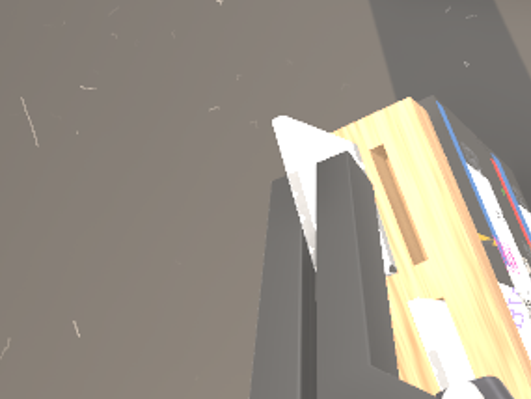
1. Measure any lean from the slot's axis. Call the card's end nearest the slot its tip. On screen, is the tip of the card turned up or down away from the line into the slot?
up
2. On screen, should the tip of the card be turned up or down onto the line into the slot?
down
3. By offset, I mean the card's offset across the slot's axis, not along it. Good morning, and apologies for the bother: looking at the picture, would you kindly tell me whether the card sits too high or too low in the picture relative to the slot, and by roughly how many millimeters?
Too low, by 3 mm
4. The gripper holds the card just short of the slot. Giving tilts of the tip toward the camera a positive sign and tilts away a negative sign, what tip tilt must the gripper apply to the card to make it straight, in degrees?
-3°
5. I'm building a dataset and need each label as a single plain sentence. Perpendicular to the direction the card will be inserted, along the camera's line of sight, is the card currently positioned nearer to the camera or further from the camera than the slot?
It is positioned nearer to the camera.
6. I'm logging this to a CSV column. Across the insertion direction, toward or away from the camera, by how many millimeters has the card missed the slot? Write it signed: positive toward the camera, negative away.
3
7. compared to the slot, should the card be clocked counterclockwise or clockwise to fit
counterclockwise
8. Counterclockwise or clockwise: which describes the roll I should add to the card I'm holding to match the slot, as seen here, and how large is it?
Counterclockwise, 3°.
